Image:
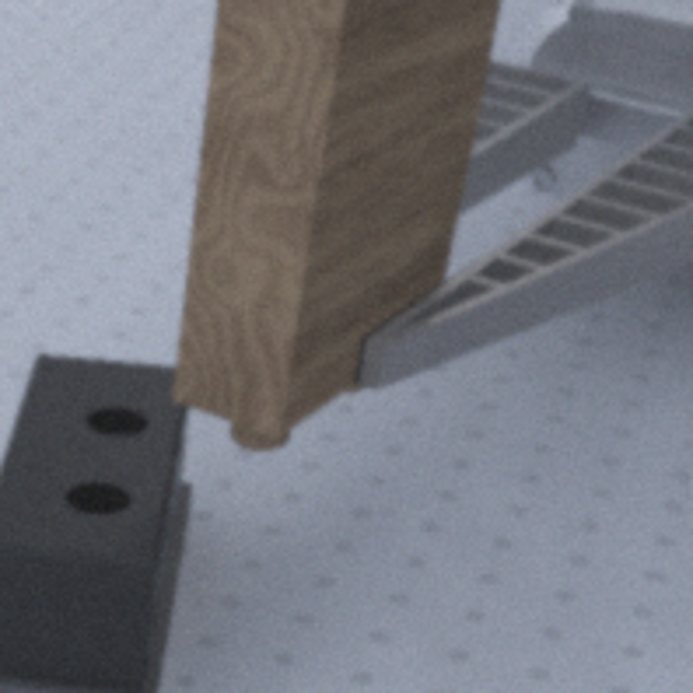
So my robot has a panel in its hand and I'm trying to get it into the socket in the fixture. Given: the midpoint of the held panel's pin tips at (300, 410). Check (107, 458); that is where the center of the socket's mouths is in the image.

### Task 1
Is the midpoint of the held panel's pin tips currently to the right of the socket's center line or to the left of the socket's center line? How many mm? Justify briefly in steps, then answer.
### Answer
Tip at (300, 410), socket at (107, 458)
Gap along the axis ≈ 3.4 mm
Pushed straight in, it lands at (297, 430)
Its miss has a component of 185.3 px right
Scale that way ≈ 6.63 px/mm
Offset = 185.3 / 6.63 = 27.9 mm
Answer: 27.9 mm right
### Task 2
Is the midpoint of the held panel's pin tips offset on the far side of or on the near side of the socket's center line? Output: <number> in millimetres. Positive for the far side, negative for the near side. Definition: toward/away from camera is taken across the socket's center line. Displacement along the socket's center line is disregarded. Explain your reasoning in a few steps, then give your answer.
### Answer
Tip at (300, 410), socket at (107, 458)
Gap along the axis ≈ 3.4 mm
Pushed straight in, it lands at (297, 430)
Its miss has a component of 45.0 px to the far side
Scale that way ≈ 3.13 px/mm
Offset = 45.0 / 3.13 = 14.4 mm
Answer: 14.4
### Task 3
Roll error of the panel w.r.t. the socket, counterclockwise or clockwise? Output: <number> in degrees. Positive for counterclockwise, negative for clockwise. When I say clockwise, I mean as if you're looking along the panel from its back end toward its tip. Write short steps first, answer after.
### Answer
Across its tip, its midline runs from (276, 401) to (325, 419)
Matched to the socket, that would run from (272, 407) to (329, 413)
So it's rolled about 28° clockwise
Answer: -28
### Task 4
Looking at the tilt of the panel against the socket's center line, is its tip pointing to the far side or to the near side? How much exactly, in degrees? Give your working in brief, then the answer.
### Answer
Tip at (300, 410)
50 mm back along its center line: (354, 76)
If it were straight, that would be at (351, 76)
The difference has a component of 0.1 px to the near side
At about 2.42 px/mm, that's 0.1 / 2.42 = 0.0 mm
Its back end leans asin(0.0 / 50) = 0° that way
Answer: 0 degrees
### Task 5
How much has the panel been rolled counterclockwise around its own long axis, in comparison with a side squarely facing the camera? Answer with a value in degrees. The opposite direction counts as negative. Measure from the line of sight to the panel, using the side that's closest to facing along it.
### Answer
-27
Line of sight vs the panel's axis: 63 degrees
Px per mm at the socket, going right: 6.7
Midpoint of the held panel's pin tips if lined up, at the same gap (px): (109, 438)
